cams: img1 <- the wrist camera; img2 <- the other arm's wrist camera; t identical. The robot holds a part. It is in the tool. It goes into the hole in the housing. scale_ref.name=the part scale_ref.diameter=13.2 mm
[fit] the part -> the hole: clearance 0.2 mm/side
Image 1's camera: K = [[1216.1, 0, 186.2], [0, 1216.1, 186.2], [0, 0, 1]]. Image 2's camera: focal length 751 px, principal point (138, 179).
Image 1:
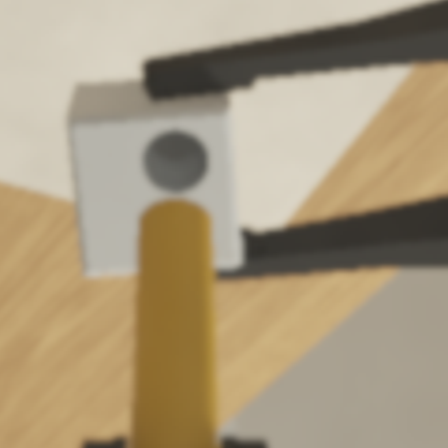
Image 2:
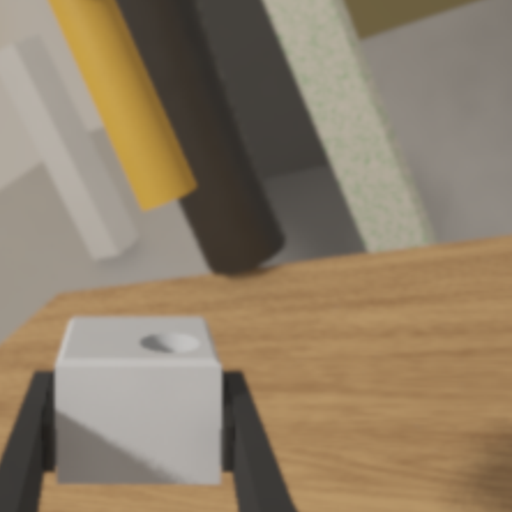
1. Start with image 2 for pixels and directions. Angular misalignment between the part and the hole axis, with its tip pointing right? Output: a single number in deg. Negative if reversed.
24
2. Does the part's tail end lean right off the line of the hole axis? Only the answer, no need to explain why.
no
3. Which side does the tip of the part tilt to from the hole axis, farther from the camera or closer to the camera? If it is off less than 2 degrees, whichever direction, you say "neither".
neither
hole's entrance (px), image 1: (175, 162)
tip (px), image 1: (175, 224)
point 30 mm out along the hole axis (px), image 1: (175, 218)
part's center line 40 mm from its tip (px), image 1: (174, 416)
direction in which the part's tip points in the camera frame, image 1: [0.00, -0.70, 0.71]
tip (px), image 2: (169, 198)
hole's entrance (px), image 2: (169, 342)
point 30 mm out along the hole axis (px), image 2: (169, 209)
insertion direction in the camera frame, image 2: [0.00, 1.00, 0.10]
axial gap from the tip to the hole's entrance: 32.3 mm
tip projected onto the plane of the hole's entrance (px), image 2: (168, 342)
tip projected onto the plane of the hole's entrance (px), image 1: (175, 162)
